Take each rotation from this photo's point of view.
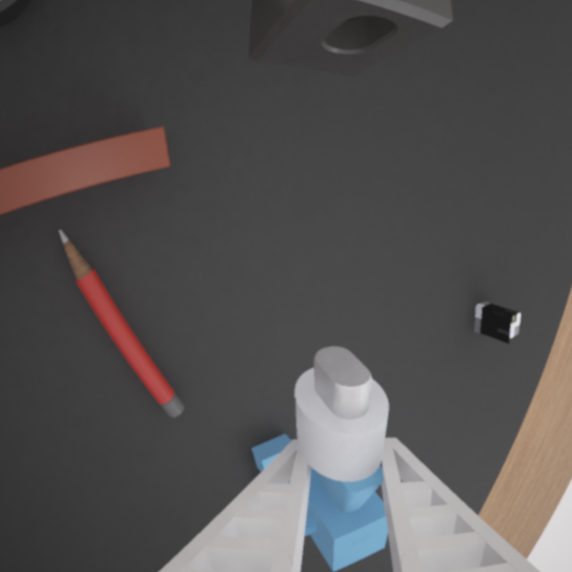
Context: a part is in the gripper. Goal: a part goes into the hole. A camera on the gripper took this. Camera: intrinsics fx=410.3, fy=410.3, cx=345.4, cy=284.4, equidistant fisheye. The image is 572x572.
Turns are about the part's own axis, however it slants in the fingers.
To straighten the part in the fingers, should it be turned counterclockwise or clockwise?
Clockwise
